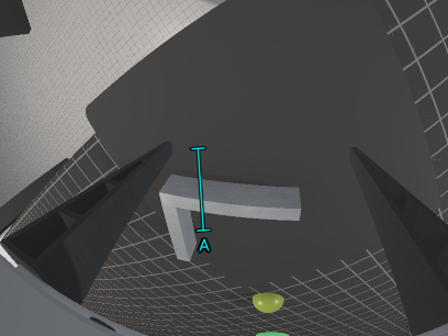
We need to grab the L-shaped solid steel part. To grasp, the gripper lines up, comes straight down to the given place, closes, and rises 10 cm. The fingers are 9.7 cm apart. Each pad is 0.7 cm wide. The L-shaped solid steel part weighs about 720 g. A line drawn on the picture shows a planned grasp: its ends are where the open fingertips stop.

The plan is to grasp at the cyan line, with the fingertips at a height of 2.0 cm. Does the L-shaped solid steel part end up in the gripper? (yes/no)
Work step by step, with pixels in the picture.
Open fingertips: [203, 230] and [198, 148]
Way in: clear.
The fingers overlap it by 1.0 cm from their tips.
Width at the pads: 1.4 cm
Once gripped, the pads press on it head-on.
Weight: about 720 g
Center of mass: [207, 212], 2.1 cm horizontally from the middle of where it's gripped
The pads can hold that.
Answer: yes
